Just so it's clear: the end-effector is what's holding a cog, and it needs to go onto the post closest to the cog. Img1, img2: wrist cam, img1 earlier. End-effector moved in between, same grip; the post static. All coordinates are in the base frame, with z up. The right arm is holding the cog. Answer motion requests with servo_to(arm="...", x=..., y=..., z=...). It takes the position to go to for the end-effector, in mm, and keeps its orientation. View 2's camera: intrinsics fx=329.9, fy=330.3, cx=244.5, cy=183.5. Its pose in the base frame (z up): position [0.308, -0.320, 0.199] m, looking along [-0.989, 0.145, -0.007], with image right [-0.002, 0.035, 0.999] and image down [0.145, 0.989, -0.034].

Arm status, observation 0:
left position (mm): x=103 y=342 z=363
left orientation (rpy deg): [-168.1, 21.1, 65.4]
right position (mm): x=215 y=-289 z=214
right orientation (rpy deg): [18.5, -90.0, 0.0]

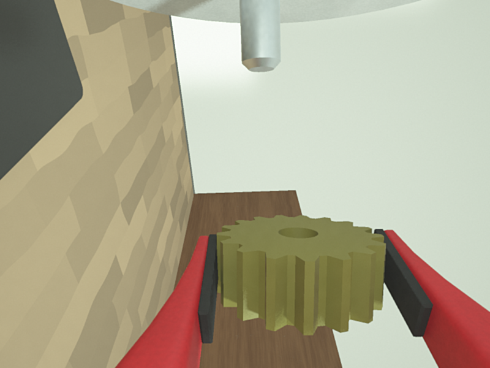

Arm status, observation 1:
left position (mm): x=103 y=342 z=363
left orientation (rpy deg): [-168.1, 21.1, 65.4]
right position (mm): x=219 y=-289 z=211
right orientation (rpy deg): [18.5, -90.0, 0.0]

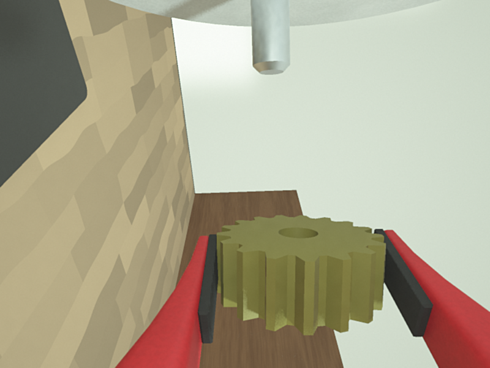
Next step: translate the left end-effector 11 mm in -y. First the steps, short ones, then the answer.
Now at x=103 y=342 z=363
Move by x=0 y=-11 z=0
x: 103 + 0 = 103
y: 342 - 11 = 331
z: 363 + 0 = 363
Final answer: servo_to(arm="left", x=103, y=331, z=363)

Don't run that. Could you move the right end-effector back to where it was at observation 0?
servo_to(arm="right", x=215, y=-289, z=214)

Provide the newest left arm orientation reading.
[-168.1, 21.1, 65.4]
